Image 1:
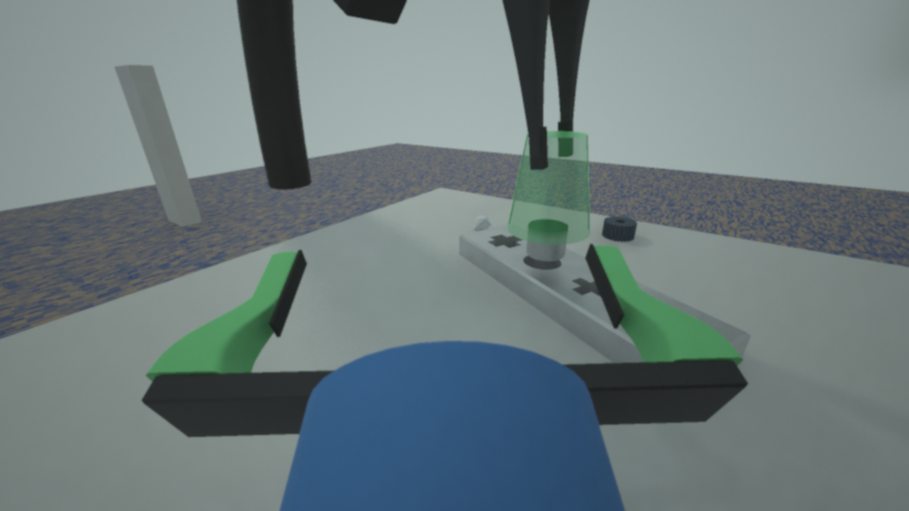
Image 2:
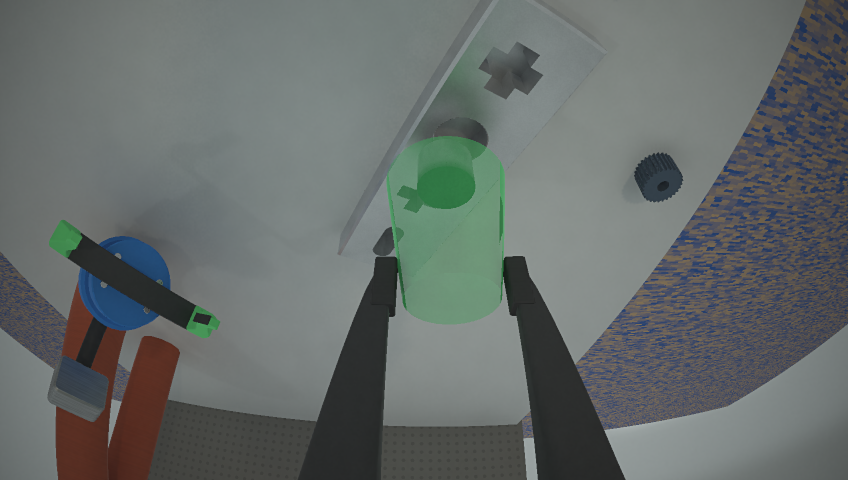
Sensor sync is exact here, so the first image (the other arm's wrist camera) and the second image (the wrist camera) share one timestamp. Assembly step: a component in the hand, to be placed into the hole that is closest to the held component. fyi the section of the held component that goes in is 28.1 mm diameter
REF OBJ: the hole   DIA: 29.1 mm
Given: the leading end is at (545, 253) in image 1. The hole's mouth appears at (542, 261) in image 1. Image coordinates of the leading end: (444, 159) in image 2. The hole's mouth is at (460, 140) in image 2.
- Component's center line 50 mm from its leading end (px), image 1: (551, 187)
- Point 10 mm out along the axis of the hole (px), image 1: (543, 249)
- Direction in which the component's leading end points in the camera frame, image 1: [0.01, 0.91, 0.41]
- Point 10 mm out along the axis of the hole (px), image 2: (461, 152)
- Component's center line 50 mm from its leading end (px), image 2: (448, 232)
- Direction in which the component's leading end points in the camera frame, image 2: [0.00, -0.77, 0.64]
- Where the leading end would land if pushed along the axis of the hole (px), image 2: (443, 147)
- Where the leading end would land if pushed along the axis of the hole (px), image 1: (544, 266)
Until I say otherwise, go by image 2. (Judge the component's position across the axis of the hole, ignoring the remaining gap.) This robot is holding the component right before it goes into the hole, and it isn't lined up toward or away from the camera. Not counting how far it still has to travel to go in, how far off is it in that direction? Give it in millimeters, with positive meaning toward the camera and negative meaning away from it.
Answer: -3.5 mm
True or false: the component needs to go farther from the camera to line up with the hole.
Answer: False
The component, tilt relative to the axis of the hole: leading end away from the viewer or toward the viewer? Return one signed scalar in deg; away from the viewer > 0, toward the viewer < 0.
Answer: 0
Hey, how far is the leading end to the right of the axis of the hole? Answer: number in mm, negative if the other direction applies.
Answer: -9.2
